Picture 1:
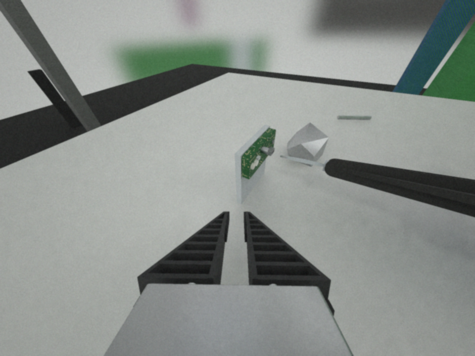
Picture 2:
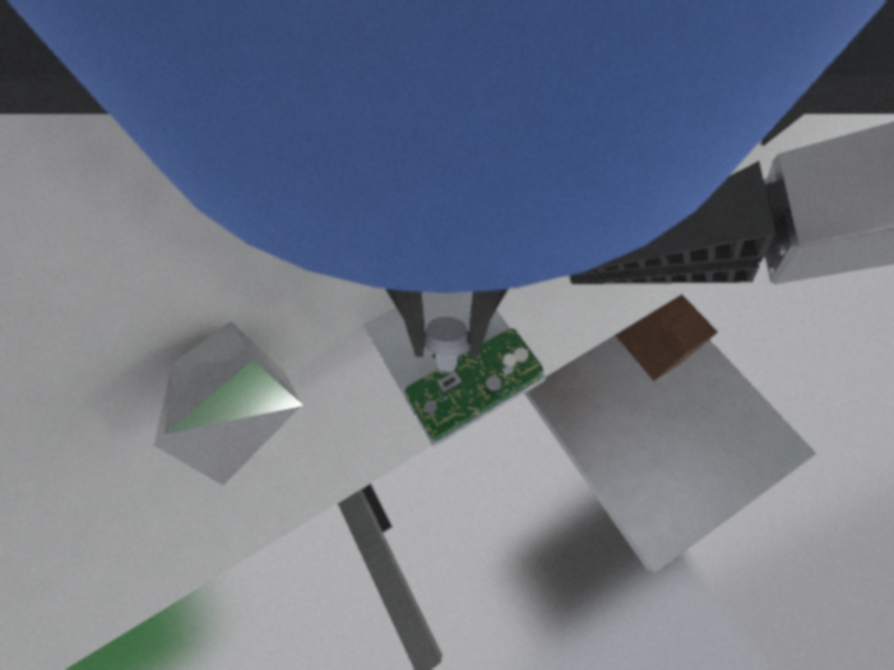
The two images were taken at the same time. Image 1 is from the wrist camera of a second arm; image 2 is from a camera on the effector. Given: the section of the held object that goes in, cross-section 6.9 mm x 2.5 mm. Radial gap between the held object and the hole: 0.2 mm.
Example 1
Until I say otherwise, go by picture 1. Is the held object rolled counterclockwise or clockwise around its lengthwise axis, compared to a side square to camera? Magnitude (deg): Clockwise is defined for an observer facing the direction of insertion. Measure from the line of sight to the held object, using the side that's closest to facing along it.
Unclear from this view: somewhere between 37° clockwise and 43° counterclockwise. I'd look again from closer, or from another side.
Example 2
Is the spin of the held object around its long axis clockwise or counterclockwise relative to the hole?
clockwise
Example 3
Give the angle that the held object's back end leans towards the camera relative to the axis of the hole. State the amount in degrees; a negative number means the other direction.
3
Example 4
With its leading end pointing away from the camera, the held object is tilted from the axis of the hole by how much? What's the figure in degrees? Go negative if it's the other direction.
3
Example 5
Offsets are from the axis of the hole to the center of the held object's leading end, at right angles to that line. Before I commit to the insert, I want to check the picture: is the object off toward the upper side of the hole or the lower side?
It's off toward the lower side in the picture.
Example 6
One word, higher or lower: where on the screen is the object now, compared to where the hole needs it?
lower
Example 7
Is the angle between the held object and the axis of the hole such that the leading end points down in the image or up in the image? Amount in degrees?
5° down
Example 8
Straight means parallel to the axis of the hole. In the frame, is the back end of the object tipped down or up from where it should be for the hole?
up
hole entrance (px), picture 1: (272, 152)
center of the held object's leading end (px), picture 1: (280, 156)
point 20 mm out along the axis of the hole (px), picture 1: (288, 157)
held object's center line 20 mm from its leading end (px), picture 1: (297, 159)
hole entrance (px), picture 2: (449, 381)
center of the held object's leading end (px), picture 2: (446, 371)
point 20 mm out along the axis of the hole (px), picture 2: (448, 368)
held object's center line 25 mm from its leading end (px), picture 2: (446, 357)
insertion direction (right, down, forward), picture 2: [0.04, 0.41, 0.91]
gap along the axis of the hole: 10.6 mm
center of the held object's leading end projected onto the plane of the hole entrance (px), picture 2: (447, 378)
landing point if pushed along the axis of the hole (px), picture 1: (272, 153)
